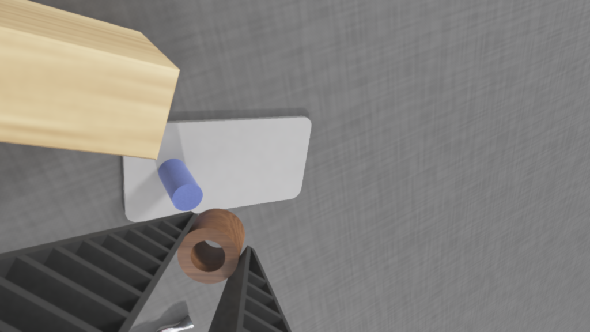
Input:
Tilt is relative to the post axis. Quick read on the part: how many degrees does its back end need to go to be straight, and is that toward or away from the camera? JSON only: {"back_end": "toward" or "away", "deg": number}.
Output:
{"back_end": "away", "deg": 24}
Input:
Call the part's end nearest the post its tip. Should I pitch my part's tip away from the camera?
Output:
No.
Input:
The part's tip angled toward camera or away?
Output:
away
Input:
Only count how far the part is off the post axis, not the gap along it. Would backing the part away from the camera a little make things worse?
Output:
Yes
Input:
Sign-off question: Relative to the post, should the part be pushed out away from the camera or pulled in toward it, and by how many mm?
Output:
In toward the camera, 17.0 mm
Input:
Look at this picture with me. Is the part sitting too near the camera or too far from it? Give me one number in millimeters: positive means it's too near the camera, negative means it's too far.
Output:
-17.0 mm
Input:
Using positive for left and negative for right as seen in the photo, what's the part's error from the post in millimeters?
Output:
-2.8 mm
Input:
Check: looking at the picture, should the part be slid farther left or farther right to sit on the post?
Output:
Farther left
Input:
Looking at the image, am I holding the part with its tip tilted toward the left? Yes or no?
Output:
No
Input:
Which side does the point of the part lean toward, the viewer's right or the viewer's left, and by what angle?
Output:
The viewer's right, 21°
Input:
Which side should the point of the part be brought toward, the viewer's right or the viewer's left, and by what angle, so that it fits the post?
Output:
The viewer's left, 21°
